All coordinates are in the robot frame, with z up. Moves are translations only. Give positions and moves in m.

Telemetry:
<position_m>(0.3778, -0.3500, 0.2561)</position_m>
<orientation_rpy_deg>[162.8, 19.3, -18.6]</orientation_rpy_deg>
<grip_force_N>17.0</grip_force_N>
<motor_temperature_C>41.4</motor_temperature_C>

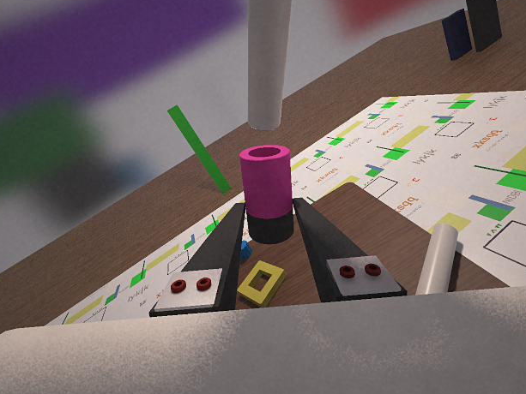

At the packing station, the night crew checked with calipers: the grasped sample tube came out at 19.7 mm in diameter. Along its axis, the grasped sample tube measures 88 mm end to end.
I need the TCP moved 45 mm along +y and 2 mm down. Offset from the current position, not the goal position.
(0.0000, 0.0450, -0.0020)
